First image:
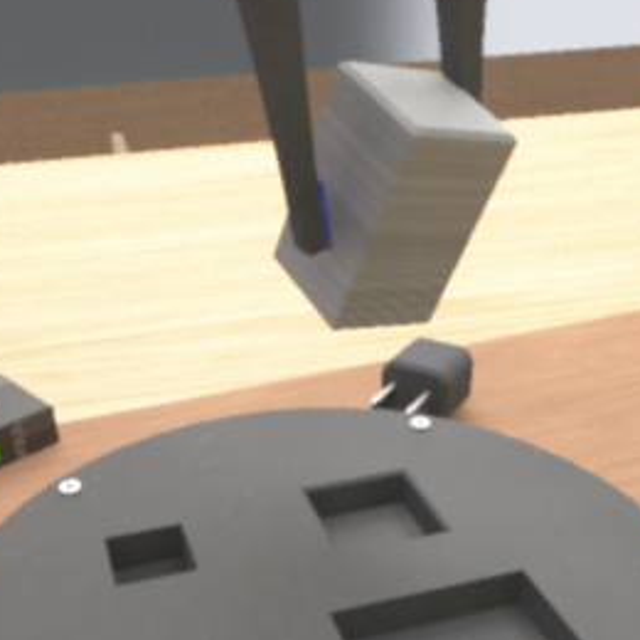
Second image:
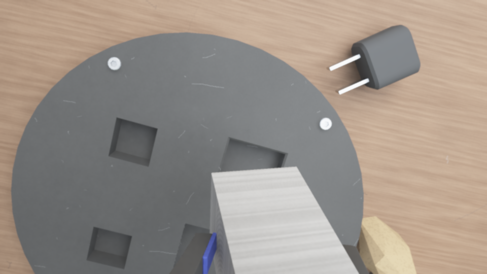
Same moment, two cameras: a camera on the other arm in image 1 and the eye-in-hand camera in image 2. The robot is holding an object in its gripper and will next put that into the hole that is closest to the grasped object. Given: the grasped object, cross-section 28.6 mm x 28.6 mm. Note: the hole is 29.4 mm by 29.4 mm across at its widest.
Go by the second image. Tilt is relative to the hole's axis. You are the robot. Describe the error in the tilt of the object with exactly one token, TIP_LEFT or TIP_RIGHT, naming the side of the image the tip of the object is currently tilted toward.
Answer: TIP_LEFT
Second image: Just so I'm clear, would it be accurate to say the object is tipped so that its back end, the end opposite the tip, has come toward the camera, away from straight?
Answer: No
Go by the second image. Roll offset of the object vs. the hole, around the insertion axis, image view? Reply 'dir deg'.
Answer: ccw 14
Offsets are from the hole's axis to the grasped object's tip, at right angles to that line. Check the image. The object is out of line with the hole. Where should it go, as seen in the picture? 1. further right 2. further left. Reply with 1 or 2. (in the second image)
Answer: 1
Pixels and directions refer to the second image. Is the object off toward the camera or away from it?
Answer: toward
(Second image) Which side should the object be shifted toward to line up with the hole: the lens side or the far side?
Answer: the far side
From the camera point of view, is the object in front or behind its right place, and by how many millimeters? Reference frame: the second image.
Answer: In front, 10.0 mm
